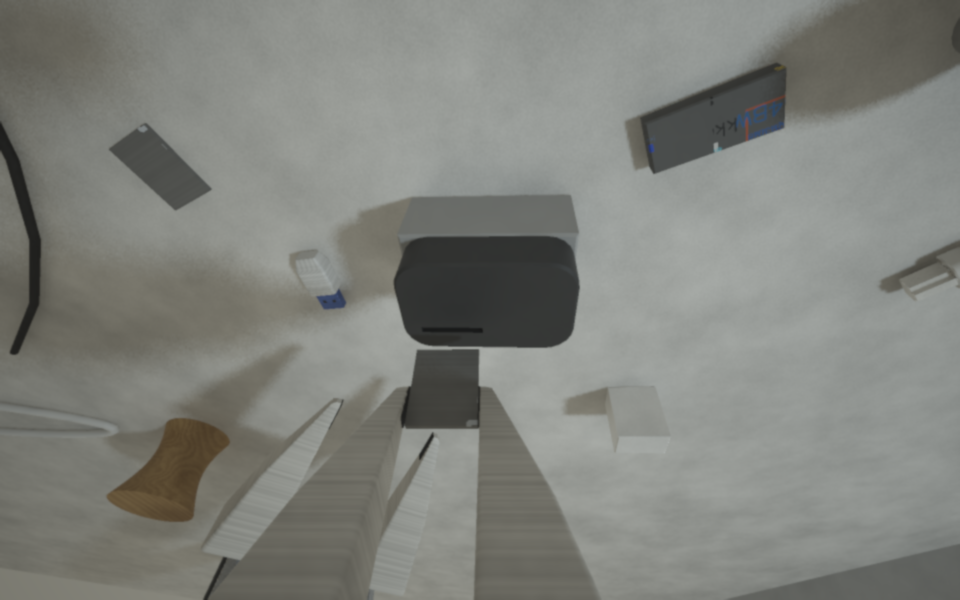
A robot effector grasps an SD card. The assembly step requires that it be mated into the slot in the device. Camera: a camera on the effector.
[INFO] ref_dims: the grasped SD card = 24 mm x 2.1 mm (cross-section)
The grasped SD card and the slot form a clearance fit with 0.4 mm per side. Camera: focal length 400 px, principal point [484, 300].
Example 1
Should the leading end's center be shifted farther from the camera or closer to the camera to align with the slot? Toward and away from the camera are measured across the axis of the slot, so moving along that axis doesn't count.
Closer
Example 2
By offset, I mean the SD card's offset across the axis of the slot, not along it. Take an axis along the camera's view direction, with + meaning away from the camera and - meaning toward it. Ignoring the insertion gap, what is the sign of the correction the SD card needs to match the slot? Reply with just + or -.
-
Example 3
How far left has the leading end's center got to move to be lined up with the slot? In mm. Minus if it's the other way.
0
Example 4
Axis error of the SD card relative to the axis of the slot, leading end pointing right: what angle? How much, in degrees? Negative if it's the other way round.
-3.4
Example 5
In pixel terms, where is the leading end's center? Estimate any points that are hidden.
[448, 350]
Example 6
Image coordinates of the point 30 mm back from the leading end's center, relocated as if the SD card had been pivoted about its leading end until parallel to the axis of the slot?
[436, 419]
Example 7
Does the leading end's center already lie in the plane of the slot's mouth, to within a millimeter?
No
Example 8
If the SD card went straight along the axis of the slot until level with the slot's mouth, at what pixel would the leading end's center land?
[451, 331]
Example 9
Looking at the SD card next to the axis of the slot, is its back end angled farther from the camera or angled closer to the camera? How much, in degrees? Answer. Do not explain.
Farther, 2.2°
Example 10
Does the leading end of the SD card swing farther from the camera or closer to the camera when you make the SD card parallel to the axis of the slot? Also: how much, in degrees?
Farther, 2.2°
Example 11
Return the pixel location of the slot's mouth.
[452, 330]
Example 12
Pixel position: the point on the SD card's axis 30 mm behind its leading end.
[441, 422]
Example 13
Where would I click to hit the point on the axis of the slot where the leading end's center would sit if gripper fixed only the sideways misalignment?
[449, 348]
